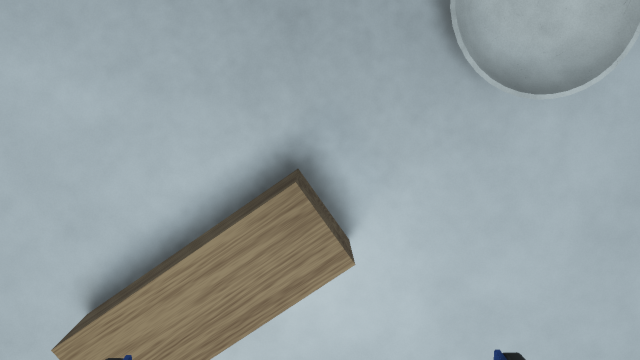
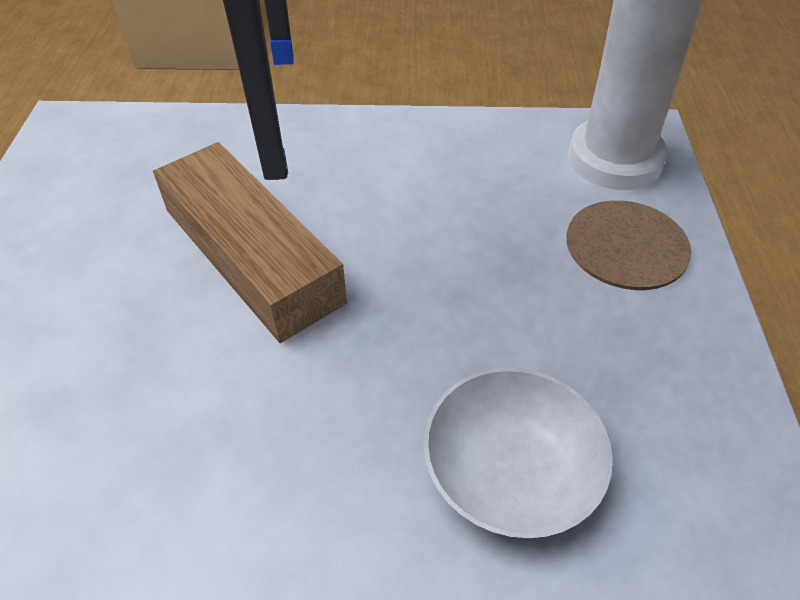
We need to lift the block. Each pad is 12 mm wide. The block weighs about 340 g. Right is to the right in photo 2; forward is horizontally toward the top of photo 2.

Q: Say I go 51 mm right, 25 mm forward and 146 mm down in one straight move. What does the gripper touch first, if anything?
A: Nothing
